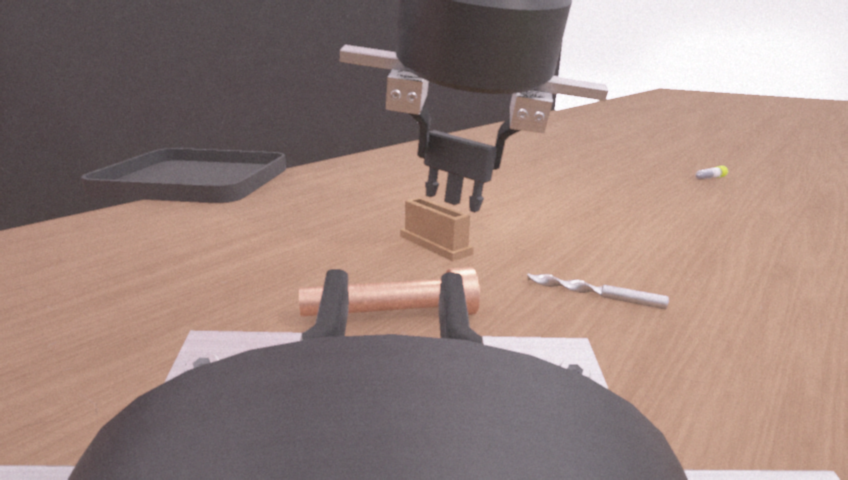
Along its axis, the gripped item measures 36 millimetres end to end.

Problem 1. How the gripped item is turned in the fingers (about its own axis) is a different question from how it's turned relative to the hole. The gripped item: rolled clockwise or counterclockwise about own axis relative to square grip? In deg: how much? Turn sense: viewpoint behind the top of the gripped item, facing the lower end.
Clockwise, 31°
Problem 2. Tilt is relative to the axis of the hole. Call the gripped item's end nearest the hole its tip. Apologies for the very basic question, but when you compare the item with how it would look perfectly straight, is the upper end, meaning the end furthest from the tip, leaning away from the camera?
No
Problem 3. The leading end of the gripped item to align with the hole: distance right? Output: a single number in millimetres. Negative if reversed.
-8.7
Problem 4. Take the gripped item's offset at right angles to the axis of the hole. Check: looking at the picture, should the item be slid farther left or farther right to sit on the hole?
Farther left
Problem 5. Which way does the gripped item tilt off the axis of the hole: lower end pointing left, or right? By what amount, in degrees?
Left, 5°
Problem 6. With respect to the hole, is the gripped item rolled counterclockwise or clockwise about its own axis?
Counterclockwise
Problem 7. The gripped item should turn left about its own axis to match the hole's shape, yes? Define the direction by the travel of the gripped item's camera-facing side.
Yes
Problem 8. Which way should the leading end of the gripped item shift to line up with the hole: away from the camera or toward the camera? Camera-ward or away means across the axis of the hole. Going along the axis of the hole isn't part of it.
Away
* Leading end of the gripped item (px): [451, 203]
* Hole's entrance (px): [436, 207]
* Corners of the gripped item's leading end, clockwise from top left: [425, 195], [430, 194], [479, 210], [474, 212]
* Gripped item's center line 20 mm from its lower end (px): [456, 168]
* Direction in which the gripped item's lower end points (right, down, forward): [-0.11, 0.91, 0.39]
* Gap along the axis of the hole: 4.0 mm
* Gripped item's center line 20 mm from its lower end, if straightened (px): [453, 168]
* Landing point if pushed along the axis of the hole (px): [451, 209]
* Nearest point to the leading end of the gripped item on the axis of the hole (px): [436, 200]
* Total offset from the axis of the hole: 9.4 mm
